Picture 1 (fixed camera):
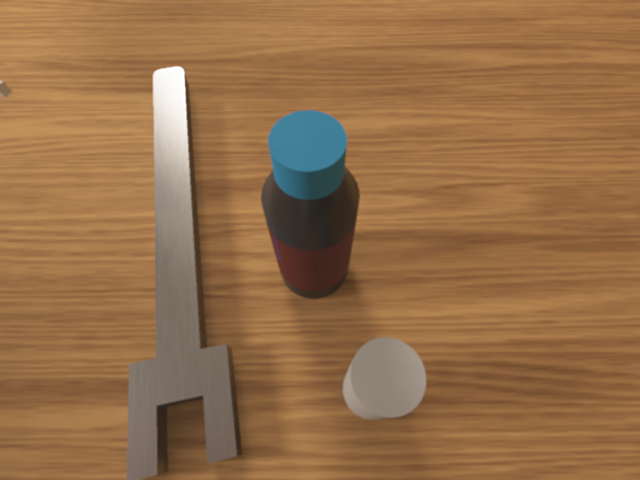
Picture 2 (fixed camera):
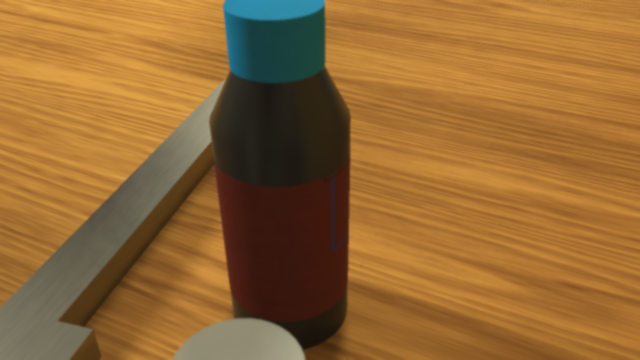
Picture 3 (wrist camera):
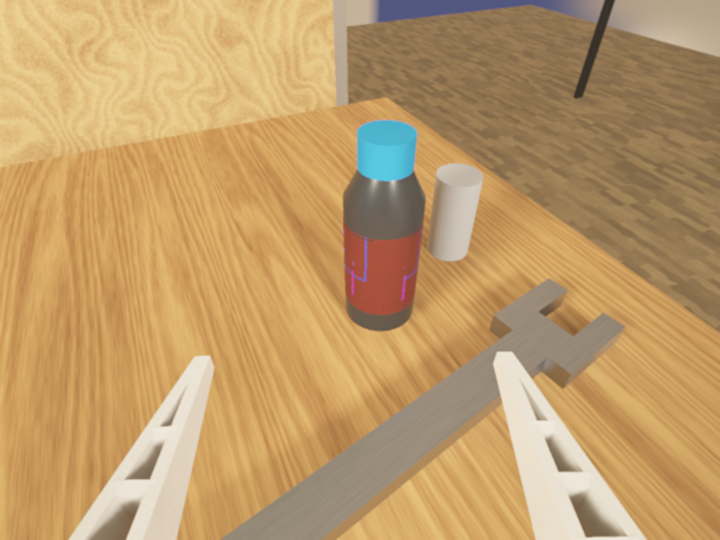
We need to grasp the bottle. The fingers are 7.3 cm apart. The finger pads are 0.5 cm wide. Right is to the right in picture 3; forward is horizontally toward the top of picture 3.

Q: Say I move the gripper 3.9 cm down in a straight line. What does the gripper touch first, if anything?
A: Nothing
